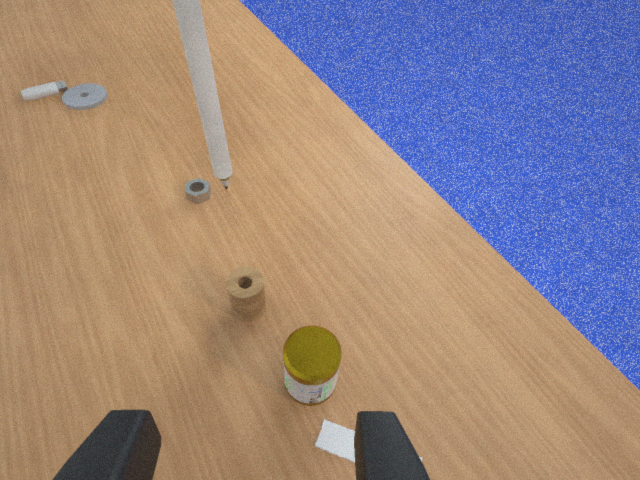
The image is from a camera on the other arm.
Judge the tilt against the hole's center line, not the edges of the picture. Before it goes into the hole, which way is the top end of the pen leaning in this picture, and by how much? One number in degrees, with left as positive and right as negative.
1.7°

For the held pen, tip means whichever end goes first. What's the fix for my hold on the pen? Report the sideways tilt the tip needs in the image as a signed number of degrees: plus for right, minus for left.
-1.7°

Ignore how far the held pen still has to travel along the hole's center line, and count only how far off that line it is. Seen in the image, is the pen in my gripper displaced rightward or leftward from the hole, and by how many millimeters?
Leftward, 1.4 mm

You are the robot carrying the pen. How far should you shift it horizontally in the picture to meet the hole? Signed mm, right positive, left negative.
+1.4 mm
